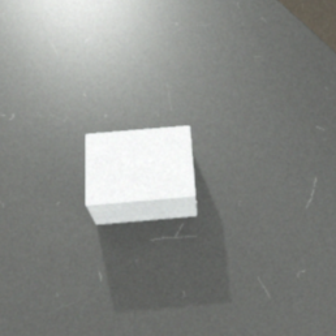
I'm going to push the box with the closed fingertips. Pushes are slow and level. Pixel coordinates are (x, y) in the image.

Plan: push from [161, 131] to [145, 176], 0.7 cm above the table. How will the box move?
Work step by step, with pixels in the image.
In the image, it goes mostly down.
The center of mass is at [142, 175]. Projected to the push's height, it's at [144, 182].
The push's line passes through the center of mass.
Pushing down, through the center of mass, slides it with almost no turn.
Answer: It slides along with almost no turn.
